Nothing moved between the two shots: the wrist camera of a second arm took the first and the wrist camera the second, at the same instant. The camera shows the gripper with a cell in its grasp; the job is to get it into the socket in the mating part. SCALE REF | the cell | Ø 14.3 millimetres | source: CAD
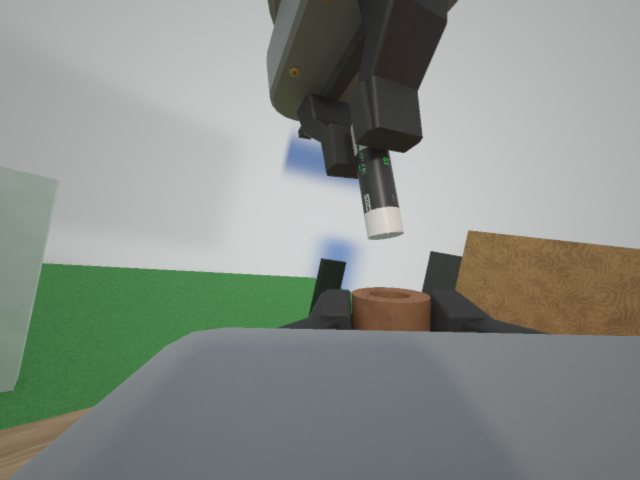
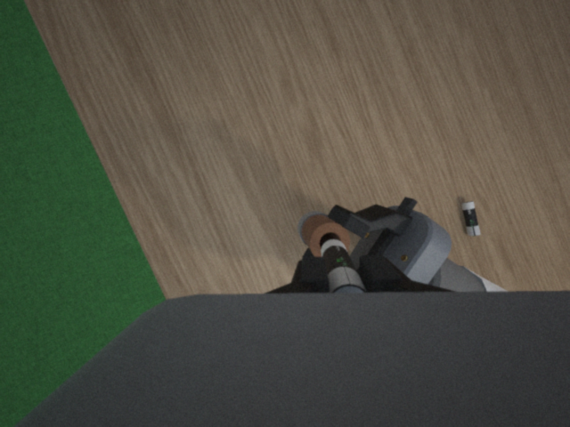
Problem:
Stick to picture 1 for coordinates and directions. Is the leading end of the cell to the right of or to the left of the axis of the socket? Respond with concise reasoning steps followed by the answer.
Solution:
Tip at [385, 236], socket at [389, 293]
Gap along the axis ≈ 21.8 mm
Pushed straight in, it lands at [385, 291]
Its miss has a component of 3.9 px to the left
Scale that way ≈ 2.67 px/mm
Offset = 3.9 / 2.67 = 1.5 mm
Final answer: Left

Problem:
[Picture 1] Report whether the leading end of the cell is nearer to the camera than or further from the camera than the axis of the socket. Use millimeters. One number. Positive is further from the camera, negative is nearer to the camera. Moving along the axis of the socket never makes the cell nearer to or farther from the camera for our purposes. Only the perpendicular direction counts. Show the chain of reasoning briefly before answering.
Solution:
Picture 1: tip at [385, 236], socket at [389, 293]
Picture 2: tip at [333, 250], socket at [330, 242]
Let g be the gap along the axis, d the offset away from picture 1's camera, and s the offset to the right in picture 1
s ≈ -1.5 mm
In picture 1 it looks 22.3 mm out along the axis: 0.98 g + 0.19 d = 22.3
In picture 2 it looks 4.5 mm out along the axis: 0.4 g - 0.91 d - 0.11 s = 4.5
Solving: g = 21.8 mm, d = 4.8 mm
Final answer: 4.8

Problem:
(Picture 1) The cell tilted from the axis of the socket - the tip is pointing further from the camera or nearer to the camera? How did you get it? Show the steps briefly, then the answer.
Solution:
If it were straight, the cell would be seen about 92° from end-on
It's seen about 98° from end-on
Its back end leans 98 - 92 = 6° further from the camera, so its tip points nearer to the camera
Final answer: Nearer

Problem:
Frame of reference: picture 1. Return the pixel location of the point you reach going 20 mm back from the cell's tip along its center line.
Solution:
[377, 189]

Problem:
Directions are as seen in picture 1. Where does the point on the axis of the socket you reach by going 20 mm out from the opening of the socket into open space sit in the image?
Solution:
[389, 241]

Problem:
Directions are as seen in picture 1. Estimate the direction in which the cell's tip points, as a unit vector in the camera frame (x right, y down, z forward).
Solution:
[0.12, 0.98, -0.17]

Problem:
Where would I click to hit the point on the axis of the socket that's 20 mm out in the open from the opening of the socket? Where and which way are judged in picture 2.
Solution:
[339, 252]

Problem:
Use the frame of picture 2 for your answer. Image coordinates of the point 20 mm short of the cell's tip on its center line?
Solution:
[338, 265]

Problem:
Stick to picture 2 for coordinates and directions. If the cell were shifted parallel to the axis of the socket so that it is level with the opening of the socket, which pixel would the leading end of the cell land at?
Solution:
[323, 240]

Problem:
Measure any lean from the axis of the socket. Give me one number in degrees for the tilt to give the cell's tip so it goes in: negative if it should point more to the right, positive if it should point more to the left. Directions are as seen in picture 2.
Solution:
+11°

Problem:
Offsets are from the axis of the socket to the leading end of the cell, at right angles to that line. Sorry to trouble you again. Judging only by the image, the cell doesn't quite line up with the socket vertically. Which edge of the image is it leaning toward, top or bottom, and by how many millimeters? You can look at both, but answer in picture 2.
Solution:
Top, 1.8 mm

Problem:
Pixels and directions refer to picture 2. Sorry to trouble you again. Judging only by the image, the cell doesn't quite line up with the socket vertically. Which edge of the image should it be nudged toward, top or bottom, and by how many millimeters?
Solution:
Bottom, 1.8 mm
